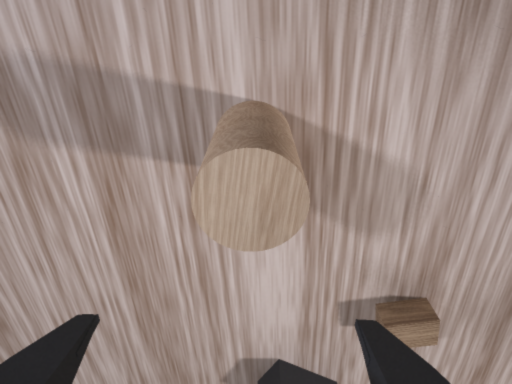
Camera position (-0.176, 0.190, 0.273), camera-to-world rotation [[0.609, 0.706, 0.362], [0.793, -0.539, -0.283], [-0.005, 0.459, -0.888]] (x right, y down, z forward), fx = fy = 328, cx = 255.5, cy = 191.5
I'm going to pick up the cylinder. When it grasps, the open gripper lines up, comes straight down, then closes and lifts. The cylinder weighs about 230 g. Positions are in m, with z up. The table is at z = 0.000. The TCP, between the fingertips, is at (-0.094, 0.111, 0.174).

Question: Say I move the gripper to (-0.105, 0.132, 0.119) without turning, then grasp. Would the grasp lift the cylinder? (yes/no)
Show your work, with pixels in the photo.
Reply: Open fingertips: (153, 208) and (352, 213)
Their height above the table: 0.119 m
Way in: clear.
Between the pads: nothing. They close 0.005 m short of it.
Answer: no

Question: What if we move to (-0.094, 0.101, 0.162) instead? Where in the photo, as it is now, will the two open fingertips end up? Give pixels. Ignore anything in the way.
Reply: (95, 306) and (328, 311)

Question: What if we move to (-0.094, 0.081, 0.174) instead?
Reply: (55, 345) and (296, 350)
